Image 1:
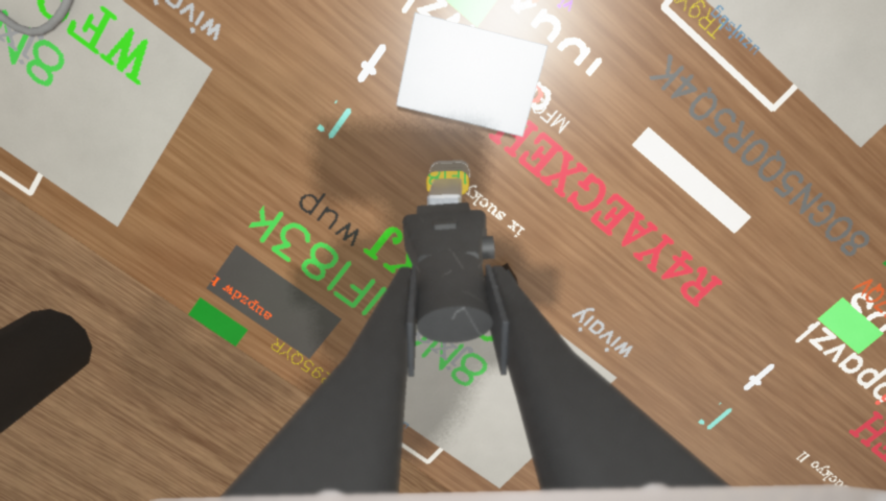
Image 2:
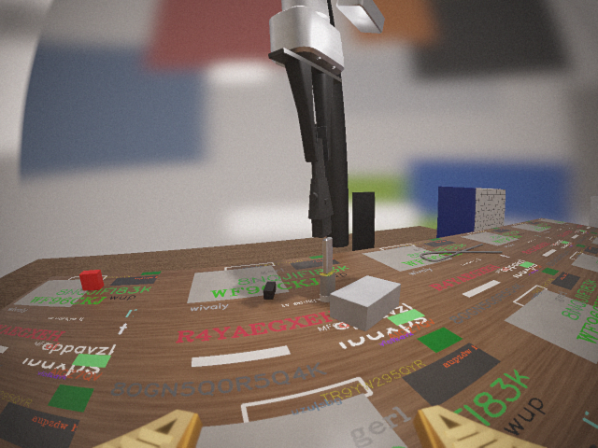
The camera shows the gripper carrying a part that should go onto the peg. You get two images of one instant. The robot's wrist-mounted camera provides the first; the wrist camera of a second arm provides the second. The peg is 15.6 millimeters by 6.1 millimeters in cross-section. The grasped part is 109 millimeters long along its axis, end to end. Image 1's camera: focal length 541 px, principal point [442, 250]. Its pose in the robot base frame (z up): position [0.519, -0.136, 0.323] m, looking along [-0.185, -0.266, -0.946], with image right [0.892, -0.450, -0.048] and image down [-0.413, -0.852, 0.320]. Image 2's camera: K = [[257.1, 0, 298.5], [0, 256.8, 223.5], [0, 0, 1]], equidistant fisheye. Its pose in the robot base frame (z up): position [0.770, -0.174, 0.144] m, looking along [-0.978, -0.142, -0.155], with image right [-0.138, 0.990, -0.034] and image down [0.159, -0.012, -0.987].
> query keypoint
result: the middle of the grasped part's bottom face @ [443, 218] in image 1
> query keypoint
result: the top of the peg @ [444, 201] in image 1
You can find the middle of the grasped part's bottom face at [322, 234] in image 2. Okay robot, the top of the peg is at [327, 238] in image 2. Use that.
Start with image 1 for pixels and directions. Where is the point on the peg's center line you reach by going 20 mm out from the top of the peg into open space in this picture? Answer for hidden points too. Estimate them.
[441, 213]
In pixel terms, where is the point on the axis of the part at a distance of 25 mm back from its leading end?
[445, 234]
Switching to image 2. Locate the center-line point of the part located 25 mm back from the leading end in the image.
[320, 213]
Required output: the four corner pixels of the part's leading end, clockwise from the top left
[311, 237], [321, 231], [331, 232], [323, 238]
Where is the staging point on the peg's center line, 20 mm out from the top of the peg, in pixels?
[327, 220]
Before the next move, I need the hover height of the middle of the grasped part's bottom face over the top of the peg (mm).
3.3 mm
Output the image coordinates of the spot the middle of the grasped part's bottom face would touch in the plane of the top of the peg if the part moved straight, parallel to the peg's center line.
[322, 237]
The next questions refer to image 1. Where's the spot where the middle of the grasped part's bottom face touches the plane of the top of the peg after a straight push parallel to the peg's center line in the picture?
[444, 216]
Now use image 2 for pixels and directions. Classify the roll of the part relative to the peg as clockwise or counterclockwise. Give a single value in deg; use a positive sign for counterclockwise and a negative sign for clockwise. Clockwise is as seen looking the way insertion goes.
1
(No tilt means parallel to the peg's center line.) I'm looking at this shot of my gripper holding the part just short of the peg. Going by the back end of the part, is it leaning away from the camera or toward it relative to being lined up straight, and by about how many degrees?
Toward the camera, 4°
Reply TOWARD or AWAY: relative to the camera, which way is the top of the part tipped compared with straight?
TOWARD
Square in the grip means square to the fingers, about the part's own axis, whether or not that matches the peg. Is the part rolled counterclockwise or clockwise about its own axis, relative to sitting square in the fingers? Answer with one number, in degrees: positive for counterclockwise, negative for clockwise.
4
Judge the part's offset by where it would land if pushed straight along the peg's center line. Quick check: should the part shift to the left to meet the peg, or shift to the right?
It should shift to the right.
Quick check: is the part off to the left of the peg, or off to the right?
It's off to the left.
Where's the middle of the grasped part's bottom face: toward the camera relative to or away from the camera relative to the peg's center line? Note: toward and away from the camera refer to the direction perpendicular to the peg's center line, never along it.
Away
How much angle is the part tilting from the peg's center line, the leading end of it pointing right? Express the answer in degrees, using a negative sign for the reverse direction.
2
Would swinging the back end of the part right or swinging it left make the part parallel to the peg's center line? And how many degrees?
Right, 2 deg
